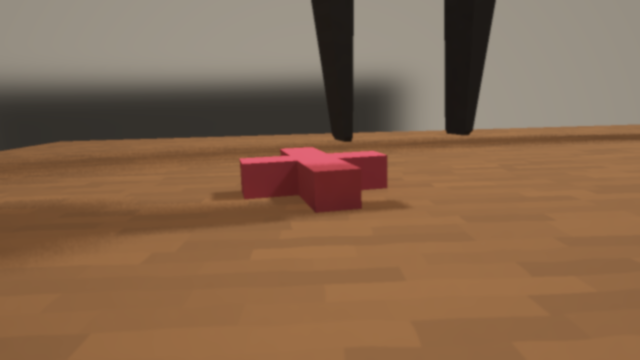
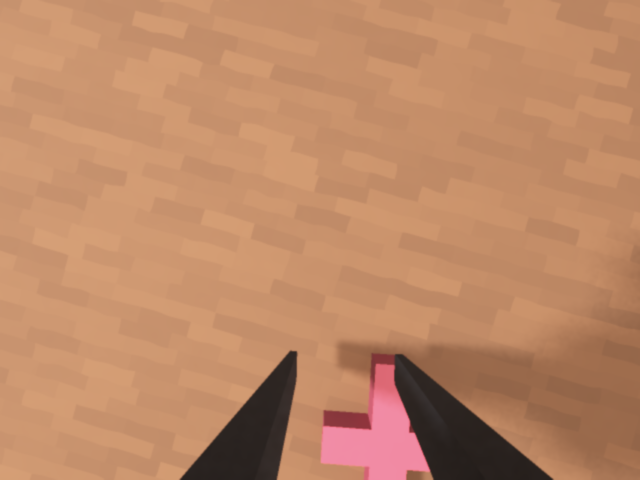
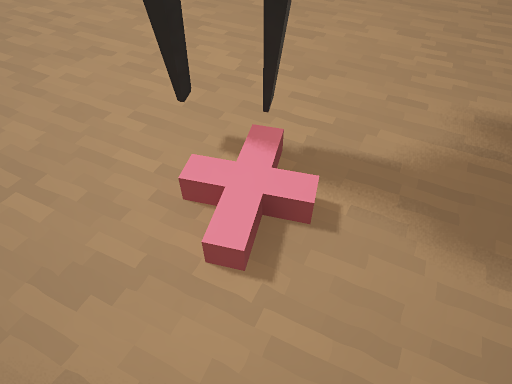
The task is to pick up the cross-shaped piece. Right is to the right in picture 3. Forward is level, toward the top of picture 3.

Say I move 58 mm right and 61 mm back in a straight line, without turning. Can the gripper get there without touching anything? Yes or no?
Yes
